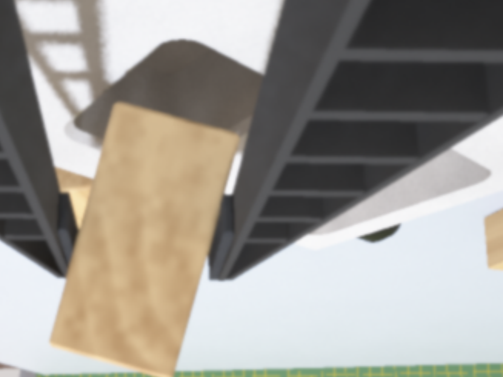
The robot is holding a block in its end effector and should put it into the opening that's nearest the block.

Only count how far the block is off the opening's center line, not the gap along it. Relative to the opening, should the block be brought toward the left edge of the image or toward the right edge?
It should be brought toward the left edge.

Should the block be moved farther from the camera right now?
Yes

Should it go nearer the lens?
No

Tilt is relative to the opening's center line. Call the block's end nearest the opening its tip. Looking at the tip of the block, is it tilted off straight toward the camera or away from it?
Toward

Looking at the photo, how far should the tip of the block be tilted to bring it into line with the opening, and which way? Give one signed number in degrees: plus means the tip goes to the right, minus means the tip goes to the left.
-14.2°

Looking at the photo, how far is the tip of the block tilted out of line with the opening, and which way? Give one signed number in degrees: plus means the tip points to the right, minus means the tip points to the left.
14.2°
